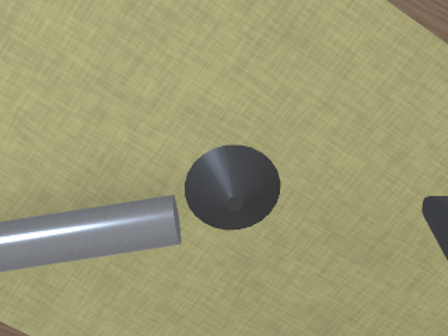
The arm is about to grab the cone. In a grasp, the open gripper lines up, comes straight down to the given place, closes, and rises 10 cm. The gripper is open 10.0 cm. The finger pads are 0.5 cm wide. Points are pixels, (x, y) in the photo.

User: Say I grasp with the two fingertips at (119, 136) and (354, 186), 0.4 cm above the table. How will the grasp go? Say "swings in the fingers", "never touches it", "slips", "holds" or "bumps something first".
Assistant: slips
